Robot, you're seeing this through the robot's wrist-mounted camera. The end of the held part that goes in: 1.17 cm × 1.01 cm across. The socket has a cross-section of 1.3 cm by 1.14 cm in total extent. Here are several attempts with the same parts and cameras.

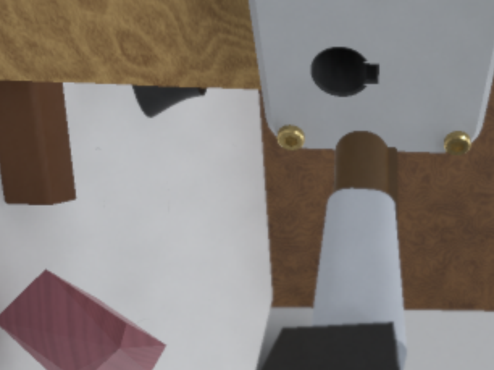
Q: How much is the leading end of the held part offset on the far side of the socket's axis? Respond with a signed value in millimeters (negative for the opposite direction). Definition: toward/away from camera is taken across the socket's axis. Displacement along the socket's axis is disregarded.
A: -2.9
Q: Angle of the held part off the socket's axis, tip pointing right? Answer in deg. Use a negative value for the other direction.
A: +1
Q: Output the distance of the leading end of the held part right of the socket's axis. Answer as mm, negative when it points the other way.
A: +4.5
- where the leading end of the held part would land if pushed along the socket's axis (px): [363, 62]

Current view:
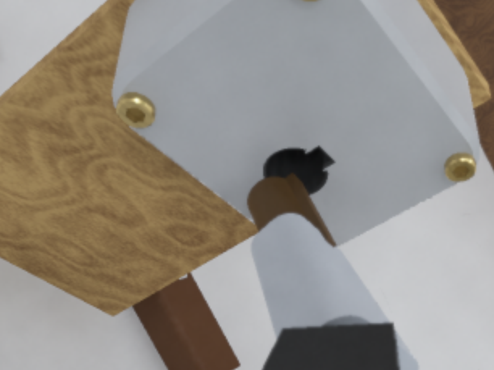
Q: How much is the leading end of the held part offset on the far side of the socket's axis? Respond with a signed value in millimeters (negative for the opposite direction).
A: +4.6
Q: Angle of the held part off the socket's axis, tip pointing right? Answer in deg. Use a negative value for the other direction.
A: -17
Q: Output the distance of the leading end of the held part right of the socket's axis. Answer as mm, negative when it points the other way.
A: -4.6
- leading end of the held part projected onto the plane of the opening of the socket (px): [271, 189]

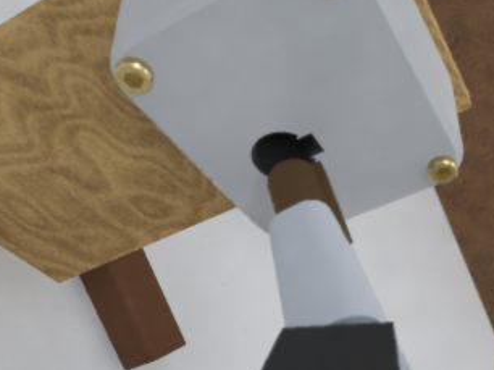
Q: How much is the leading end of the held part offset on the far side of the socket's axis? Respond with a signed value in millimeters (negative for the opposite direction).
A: +0.6
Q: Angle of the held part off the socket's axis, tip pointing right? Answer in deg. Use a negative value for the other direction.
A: -12
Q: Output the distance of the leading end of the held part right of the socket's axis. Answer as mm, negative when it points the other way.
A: +1.7
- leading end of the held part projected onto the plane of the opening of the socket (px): [292, 160]

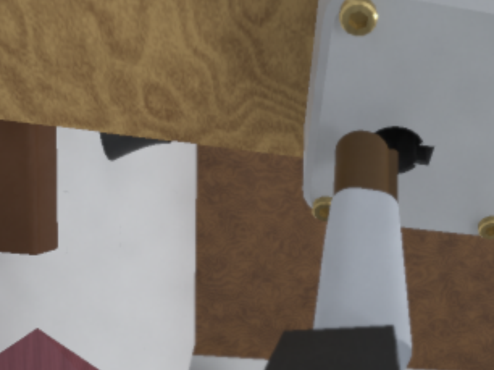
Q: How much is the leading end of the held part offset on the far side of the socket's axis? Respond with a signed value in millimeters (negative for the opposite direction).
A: -6.8
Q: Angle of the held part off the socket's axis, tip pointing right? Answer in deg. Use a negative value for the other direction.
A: +2
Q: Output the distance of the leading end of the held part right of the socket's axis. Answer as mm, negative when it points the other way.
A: -6.3
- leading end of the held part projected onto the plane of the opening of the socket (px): [361, 125]

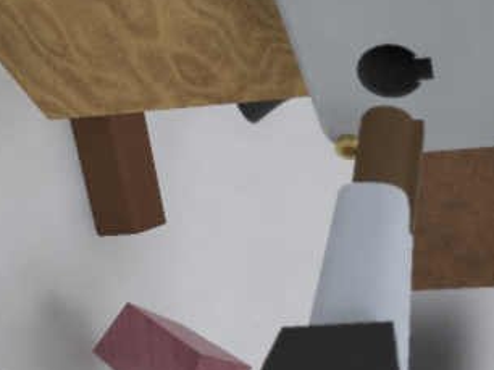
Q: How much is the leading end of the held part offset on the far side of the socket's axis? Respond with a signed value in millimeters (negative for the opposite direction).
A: +0.3
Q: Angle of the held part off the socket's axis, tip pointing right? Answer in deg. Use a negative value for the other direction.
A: +3
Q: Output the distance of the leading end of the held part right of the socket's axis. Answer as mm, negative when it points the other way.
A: +0.1
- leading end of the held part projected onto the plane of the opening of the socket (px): [391, 73]

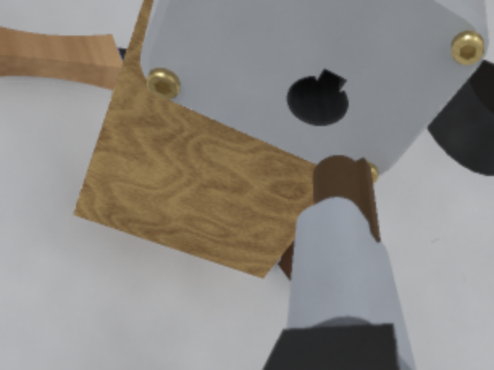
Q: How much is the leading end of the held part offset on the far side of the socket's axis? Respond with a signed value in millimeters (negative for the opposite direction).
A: +2.6
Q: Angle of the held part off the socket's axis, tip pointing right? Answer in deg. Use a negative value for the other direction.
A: -5
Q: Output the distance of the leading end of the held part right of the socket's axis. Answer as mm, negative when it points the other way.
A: +4.9
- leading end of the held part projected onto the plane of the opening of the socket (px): [340, 114]

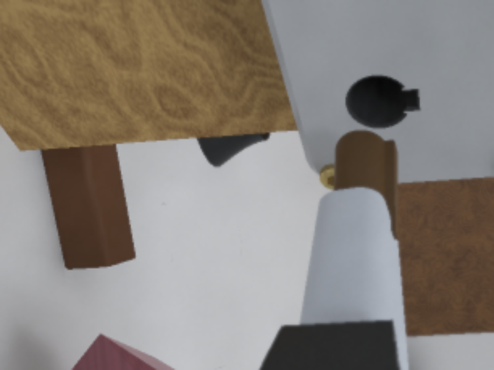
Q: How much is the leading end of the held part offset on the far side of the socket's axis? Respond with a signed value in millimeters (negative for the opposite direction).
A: +3.3
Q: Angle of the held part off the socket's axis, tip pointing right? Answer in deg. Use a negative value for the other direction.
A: 0
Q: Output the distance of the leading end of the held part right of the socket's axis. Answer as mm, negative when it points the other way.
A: -3.0
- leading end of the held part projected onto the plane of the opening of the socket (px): [362, 116]

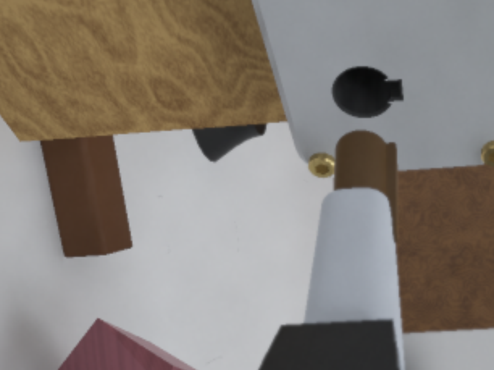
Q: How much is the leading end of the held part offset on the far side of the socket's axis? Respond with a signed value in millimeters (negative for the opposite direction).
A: 0.0
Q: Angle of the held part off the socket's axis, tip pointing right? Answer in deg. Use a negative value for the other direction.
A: 0
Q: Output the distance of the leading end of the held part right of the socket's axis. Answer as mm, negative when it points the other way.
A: 0.0
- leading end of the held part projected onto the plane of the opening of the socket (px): [363, 93]
